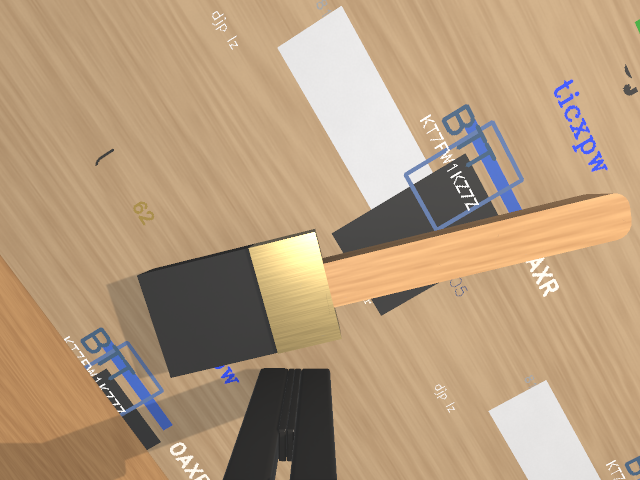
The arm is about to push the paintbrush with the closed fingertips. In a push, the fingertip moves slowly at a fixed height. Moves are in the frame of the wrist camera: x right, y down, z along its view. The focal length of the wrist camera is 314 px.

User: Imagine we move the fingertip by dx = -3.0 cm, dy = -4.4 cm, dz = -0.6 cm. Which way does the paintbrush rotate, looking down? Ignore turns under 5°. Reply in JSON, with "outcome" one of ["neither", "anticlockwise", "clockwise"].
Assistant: {"outcome": "clockwise"}

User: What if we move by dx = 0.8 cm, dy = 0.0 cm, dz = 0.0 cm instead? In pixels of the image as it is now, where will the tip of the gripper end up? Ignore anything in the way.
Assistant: (314, 380)
